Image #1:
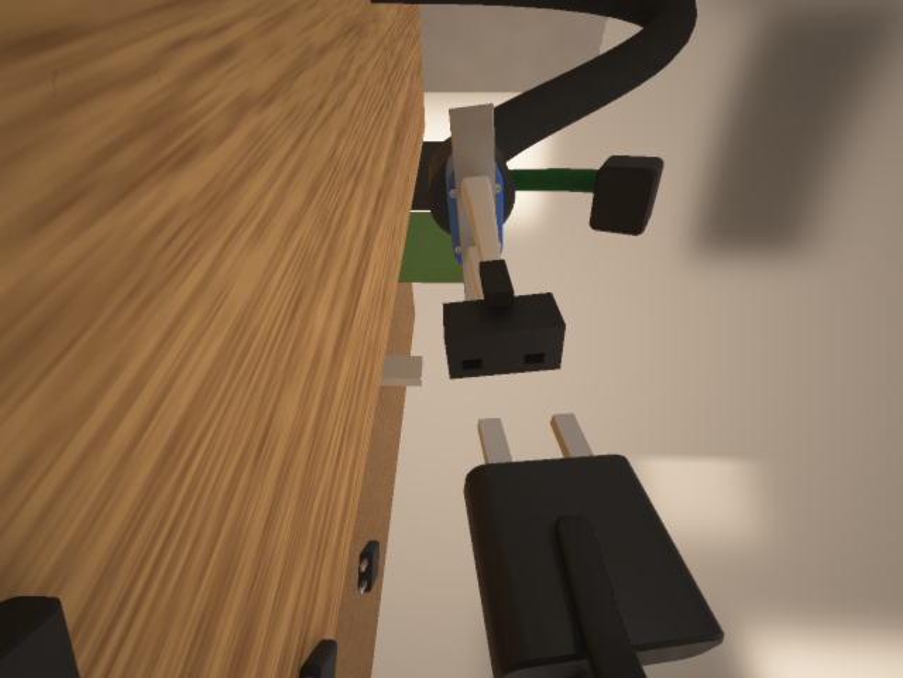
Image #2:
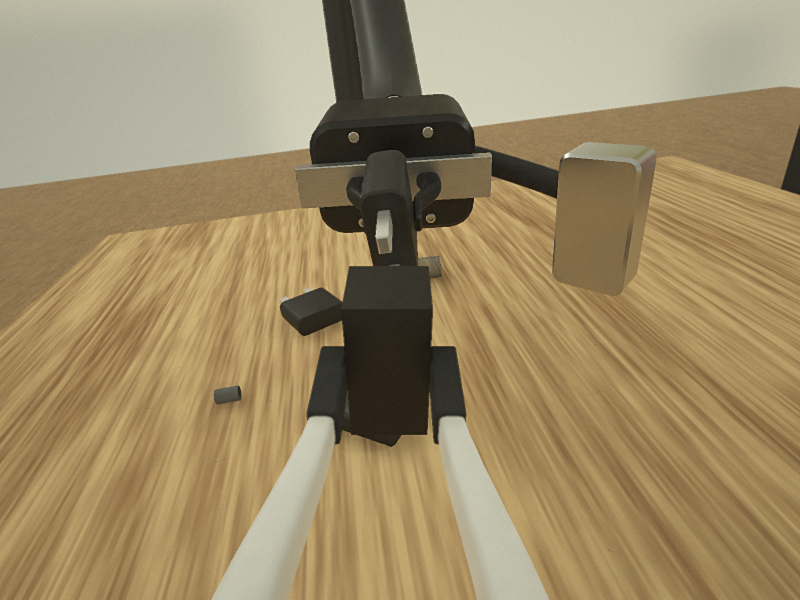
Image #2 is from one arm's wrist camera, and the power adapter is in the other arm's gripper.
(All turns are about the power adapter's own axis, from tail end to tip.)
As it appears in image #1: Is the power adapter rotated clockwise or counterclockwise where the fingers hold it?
clockwise

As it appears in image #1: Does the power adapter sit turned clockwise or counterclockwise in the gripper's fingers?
clockwise

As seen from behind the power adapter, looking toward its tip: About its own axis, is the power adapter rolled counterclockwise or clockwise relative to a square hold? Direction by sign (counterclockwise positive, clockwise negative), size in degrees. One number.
-5

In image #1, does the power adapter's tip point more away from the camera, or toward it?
away

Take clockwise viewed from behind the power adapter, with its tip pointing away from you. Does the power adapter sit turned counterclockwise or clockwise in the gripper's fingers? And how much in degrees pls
clockwise, 5°
